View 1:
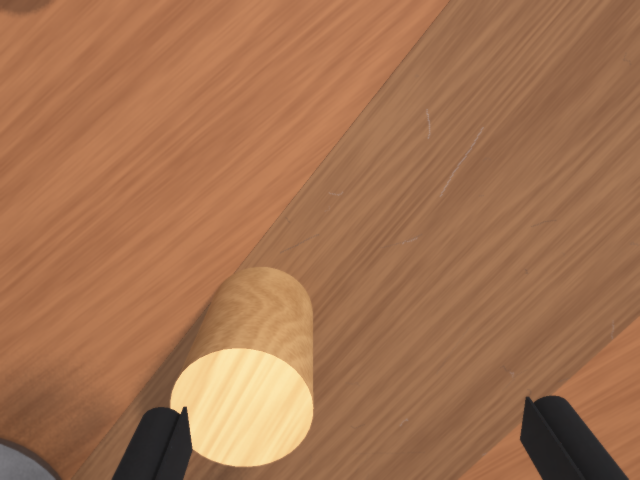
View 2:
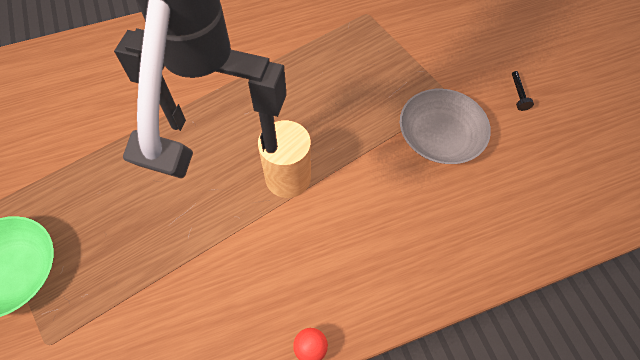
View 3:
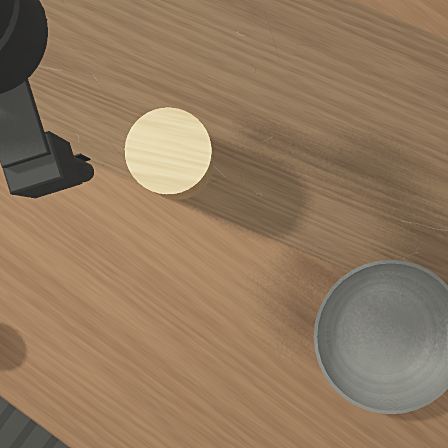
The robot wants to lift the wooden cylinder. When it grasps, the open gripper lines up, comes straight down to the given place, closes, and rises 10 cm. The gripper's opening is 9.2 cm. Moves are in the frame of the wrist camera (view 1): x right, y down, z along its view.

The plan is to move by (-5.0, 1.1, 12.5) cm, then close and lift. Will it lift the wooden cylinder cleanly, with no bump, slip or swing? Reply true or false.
true
